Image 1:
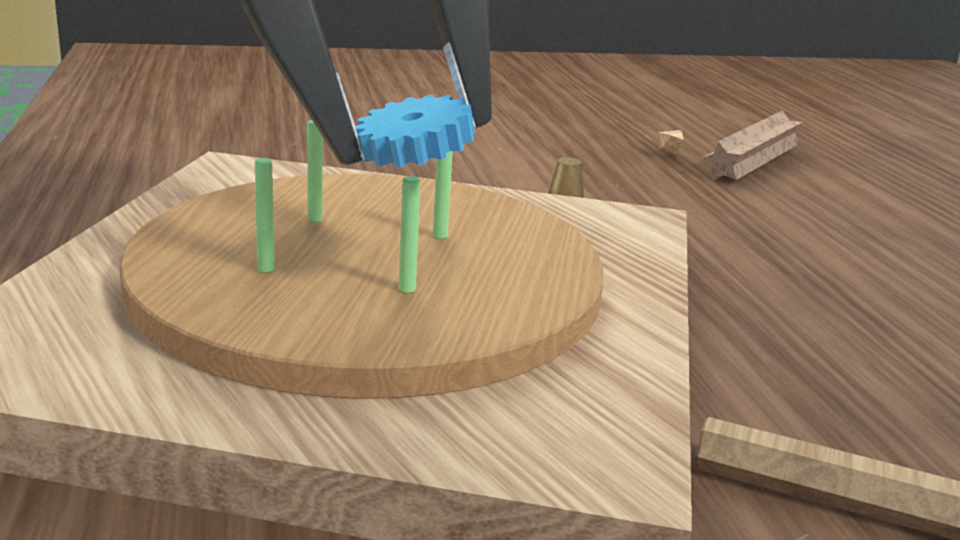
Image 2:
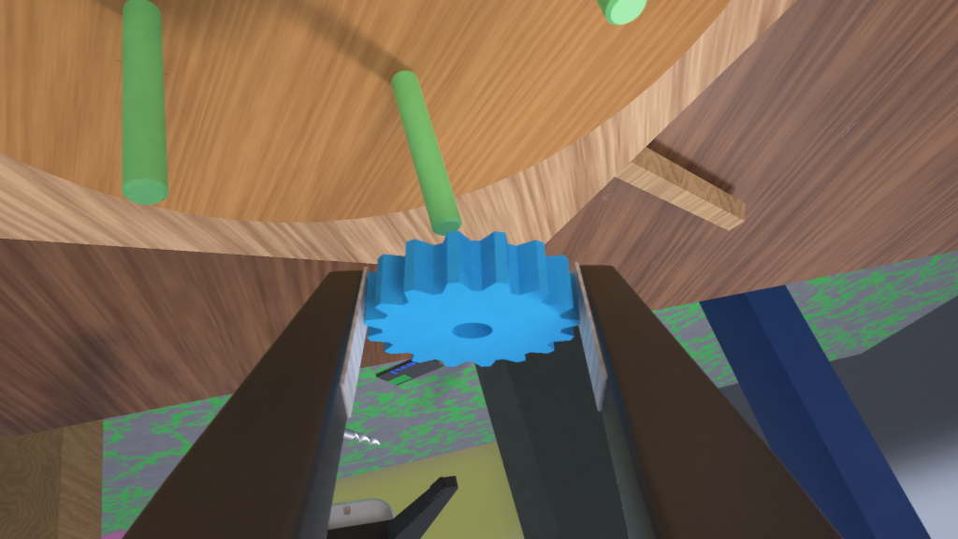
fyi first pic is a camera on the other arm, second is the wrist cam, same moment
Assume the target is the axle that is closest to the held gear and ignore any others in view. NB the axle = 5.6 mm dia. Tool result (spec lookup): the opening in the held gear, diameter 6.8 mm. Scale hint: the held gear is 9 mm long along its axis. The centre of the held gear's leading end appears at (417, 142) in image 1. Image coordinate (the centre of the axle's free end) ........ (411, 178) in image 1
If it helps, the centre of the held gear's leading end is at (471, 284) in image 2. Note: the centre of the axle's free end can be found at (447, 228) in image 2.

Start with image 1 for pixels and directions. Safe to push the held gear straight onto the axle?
No. Swing the held gear's back end 13° to the right and 5° further from the camera, pivoting on its leading end. Move the held gear 1.4 mm to the left. Then push it straight on.
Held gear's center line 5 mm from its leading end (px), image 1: (414, 127)
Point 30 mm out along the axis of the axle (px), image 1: (415, 82)
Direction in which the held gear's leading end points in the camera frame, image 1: [0.16, 0.86, 0.48]
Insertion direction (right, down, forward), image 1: [-0.06, 0.91, 0.40]
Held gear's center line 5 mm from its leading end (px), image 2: (471, 311)
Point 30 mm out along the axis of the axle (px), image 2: (493, 383)
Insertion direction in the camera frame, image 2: [-0.26, -0.84, 0.47]
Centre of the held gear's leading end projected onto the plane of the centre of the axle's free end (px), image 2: (454, 229)
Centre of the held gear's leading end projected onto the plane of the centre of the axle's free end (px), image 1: (416, 179)
